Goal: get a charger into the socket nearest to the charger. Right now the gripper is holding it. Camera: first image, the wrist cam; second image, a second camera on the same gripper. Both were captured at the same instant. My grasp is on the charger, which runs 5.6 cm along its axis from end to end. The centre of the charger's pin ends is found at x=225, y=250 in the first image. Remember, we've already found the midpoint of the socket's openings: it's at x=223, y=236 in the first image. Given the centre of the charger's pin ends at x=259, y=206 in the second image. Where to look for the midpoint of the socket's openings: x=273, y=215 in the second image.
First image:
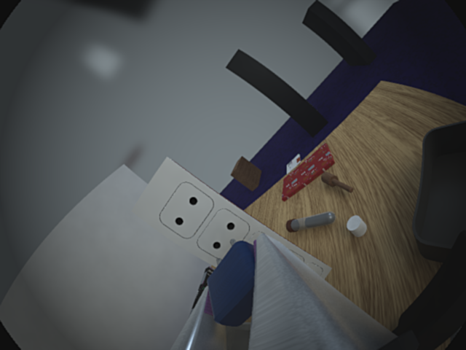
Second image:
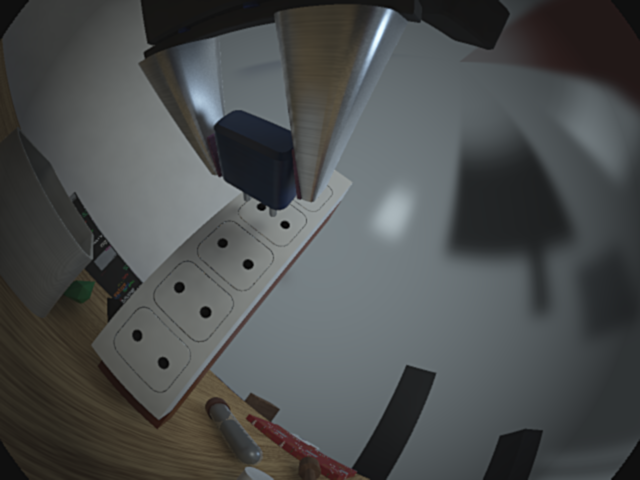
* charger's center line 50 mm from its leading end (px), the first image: x=244, y=299
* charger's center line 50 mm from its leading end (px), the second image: x=257, y=138
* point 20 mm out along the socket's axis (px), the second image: x=278, y=195
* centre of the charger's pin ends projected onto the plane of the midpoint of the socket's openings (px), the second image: x=258, y=214
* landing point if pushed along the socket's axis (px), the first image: x=224, y=246

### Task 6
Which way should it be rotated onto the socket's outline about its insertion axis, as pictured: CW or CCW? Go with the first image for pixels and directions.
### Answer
CW

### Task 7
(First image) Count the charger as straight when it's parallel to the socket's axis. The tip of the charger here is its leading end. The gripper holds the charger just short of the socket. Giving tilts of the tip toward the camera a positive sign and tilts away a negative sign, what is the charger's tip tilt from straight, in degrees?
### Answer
+9°

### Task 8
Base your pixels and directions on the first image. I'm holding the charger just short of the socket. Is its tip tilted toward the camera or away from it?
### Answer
Toward the camera.

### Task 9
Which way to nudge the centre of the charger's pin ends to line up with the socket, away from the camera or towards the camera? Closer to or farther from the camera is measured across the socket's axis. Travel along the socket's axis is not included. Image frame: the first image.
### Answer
towards

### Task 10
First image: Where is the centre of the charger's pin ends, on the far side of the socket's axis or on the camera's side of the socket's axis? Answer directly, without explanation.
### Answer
far side

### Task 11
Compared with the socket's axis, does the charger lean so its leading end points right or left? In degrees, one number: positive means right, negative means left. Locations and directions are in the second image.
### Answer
8

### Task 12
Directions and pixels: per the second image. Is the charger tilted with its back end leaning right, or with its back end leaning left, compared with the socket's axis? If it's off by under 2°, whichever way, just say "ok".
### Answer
left
